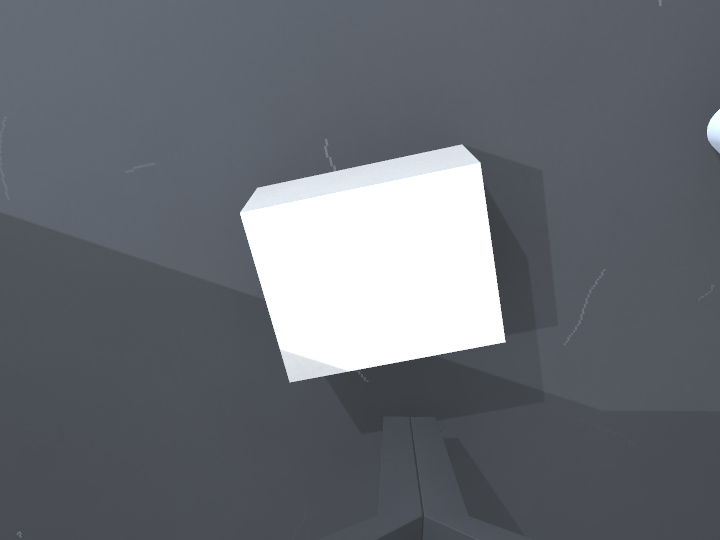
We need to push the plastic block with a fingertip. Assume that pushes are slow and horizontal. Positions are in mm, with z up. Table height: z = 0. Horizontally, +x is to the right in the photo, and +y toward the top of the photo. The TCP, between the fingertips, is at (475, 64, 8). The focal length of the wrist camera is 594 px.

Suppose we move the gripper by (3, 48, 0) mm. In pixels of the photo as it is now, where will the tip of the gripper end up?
(430, 237)

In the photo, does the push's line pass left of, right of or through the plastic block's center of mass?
Right of it

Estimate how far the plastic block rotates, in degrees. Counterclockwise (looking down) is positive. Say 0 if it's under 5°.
29
